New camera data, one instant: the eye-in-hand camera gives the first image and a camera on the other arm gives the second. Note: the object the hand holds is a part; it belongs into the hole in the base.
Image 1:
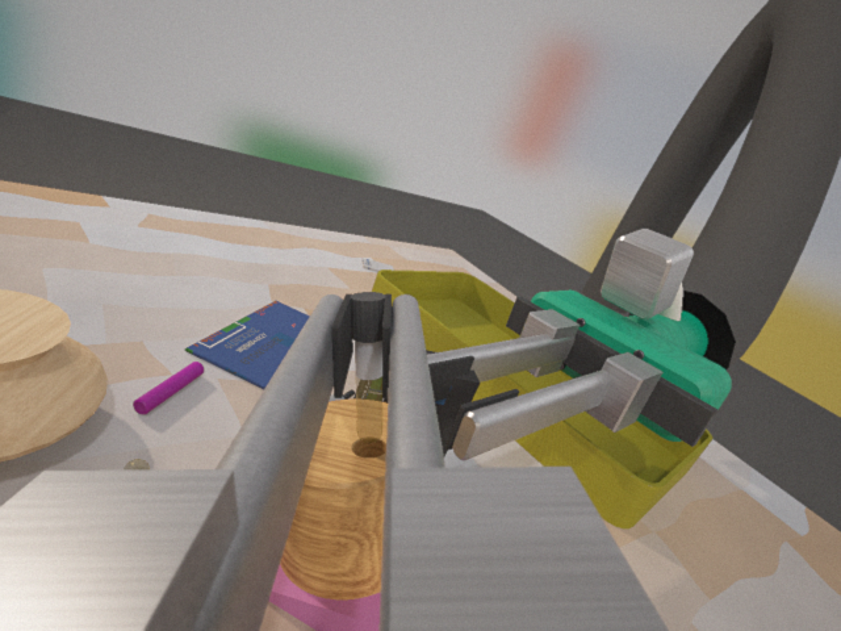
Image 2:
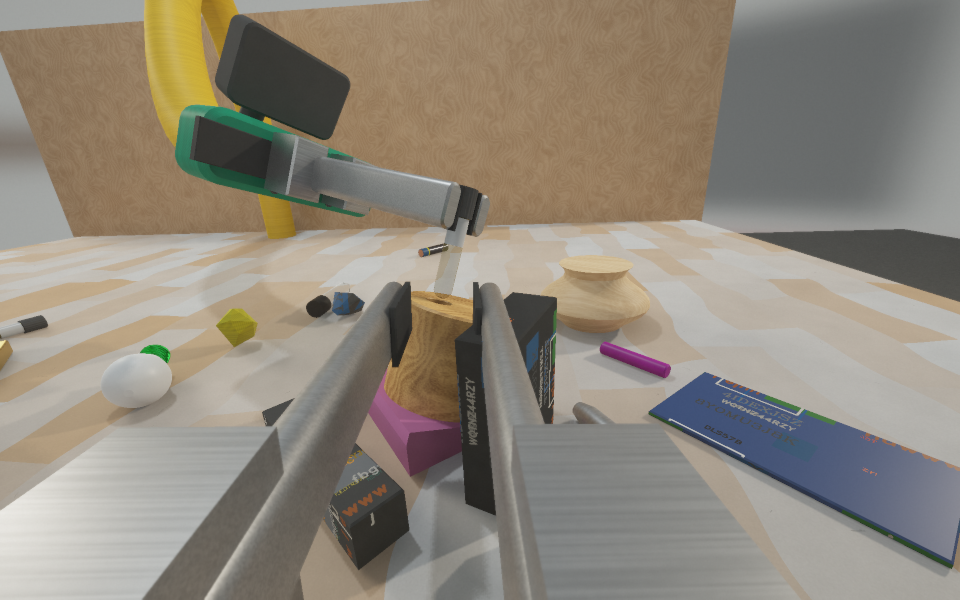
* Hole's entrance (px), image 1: (369,446)
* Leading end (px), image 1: (370,441)
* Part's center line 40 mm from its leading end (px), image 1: (368,322)
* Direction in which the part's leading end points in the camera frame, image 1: [-0.02, 0.95, 0.31]
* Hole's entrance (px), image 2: (439,301)
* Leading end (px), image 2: (441,297)
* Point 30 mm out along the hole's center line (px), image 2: (455,233)
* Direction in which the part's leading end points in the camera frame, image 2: [-0.24, 0.96, 0.15]
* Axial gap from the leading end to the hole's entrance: 1.7 mm
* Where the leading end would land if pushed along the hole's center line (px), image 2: (440,301)
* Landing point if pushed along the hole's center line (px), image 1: (370,445)
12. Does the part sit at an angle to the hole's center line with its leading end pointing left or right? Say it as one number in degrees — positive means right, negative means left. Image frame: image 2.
0.0
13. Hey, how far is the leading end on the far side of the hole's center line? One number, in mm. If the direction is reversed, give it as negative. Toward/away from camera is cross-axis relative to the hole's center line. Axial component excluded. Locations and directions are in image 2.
-0.4
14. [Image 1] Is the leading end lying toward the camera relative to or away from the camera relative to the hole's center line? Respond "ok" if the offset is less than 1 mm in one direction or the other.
ok
